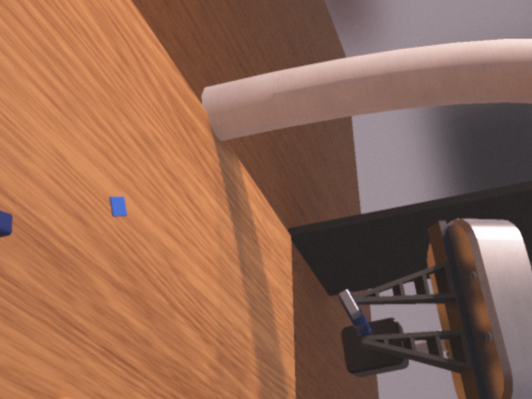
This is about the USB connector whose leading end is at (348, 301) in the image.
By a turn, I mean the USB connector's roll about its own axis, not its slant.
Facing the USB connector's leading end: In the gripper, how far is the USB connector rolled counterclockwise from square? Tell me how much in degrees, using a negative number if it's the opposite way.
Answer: 19.7
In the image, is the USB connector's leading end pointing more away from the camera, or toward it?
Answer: toward
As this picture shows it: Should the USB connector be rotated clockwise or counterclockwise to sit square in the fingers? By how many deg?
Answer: clockwise, 19.7 degrees
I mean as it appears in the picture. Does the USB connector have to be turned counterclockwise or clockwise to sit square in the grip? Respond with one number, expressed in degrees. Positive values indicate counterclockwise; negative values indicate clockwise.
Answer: -19.7
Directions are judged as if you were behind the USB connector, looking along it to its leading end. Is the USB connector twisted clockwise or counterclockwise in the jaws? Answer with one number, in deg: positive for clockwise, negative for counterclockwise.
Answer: 19.7
